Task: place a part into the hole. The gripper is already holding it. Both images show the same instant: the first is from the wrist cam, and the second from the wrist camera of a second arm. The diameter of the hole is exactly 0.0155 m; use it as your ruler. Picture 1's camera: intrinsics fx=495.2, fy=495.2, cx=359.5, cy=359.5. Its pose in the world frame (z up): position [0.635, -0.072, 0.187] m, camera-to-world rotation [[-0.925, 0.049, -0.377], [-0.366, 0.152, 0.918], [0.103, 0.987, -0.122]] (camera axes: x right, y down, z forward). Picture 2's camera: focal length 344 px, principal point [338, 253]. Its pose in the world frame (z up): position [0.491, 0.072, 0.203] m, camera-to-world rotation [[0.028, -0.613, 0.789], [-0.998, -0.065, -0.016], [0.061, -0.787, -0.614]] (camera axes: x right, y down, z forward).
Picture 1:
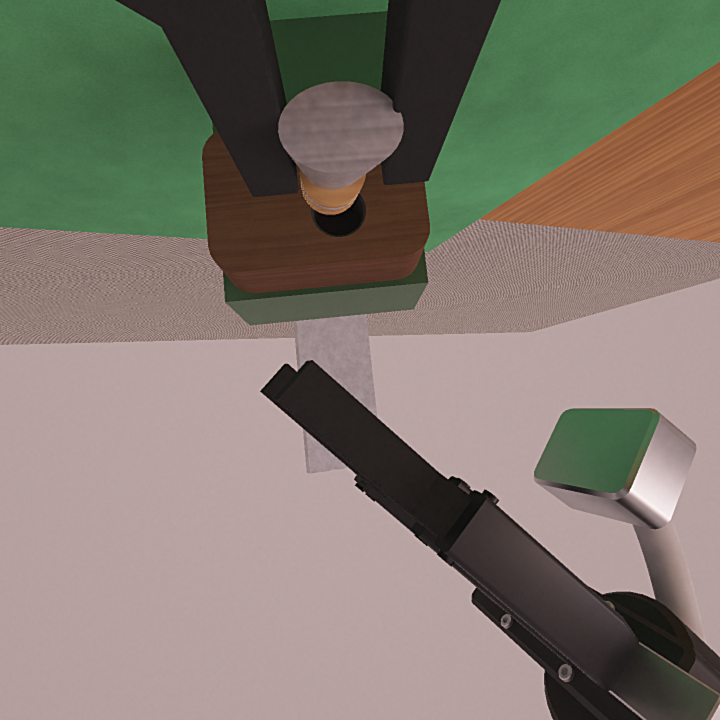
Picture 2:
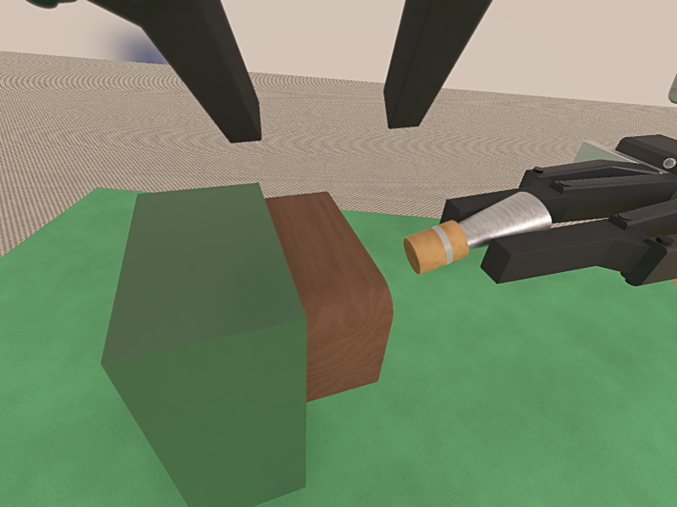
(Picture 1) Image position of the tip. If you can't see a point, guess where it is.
[329, 185]
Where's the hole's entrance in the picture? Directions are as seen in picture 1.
[338, 210]
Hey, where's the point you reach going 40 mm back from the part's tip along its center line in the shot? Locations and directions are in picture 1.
[338, 144]
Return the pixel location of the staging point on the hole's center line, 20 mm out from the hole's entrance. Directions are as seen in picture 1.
[336, 178]
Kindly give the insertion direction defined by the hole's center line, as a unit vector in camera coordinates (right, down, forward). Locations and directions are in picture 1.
[-0.02, 0.12, 0.99]
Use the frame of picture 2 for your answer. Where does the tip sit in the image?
[411, 256]
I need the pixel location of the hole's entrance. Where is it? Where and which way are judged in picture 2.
[354, 277]
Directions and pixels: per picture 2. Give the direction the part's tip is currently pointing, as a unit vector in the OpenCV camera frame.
[-0.94, 0.34, -0.07]
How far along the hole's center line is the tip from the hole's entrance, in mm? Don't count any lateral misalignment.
23.1 mm
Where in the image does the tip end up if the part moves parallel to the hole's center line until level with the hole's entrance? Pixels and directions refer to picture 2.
[353, 266]
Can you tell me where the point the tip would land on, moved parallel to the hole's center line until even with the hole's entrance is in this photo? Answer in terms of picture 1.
[333, 221]
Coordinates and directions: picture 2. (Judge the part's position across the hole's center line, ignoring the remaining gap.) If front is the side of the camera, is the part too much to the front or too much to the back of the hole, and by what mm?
Too much to the front, 0.8 mm.
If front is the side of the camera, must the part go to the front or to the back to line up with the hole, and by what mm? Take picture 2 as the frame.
To the back, 0.8 mm.
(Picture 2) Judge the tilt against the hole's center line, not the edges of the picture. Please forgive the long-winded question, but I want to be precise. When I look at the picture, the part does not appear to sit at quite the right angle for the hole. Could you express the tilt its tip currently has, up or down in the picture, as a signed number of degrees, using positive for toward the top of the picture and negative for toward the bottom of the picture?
-10°
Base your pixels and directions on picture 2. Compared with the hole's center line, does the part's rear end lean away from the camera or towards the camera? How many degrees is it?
towards, 14°
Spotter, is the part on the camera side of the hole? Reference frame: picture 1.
Yes
